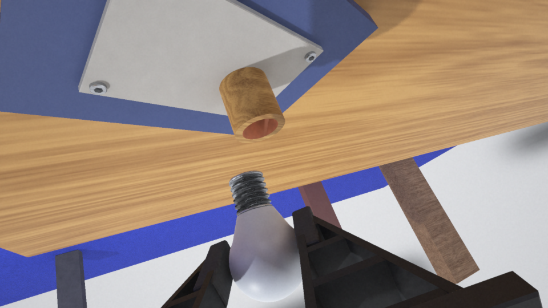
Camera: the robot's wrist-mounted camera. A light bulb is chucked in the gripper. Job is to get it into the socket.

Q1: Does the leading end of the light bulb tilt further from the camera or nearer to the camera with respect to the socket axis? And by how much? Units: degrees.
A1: 0 degrees
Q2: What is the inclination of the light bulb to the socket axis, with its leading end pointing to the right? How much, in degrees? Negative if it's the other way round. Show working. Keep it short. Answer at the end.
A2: Leading end at [245, 177]
50 mm back along its center line: [277, 291]
If it were straight, that would be at [283, 289]
The difference has a component of 6.5 px to the left
At about 2.51 px/mm, that's 6.5 / 2.51 = 2.6 mm
Its rear end leans asin(2.6 / 50) = 3° that way, so its leading end points to the right
Answer: 3
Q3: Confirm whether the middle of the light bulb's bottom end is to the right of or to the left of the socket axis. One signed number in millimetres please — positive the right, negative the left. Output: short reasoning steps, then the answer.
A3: Leading end at [245, 177], socket at [260, 129]
Gap along the axis ≈ 19.6 mm
Pushed straight in, it lands at [233, 141]
Its miss has a component of 29.4 px to the left
Scale that way ≈ 2.04 px/mm
Offset = 29.4 / 2.04 = 14.4 mm
Answer: -14.4
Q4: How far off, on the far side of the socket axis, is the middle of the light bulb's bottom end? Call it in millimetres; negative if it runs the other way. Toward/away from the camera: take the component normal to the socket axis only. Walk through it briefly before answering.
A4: Leading end at [245, 177], socket at [260, 129]
Gap along the axis ≈ 19.6 mm
Pushed straight in, it lands at [233, 141]
Its miss has a component of 2.7 px further from the camera
Scale that way ≈ 0.92 px/mm
Offset = 2.7 / 0.92 = 2.9 mm
Answer: 2.9
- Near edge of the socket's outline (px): [258, 120]
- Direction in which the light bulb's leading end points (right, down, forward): [-0.29, -0.89, 0.36]
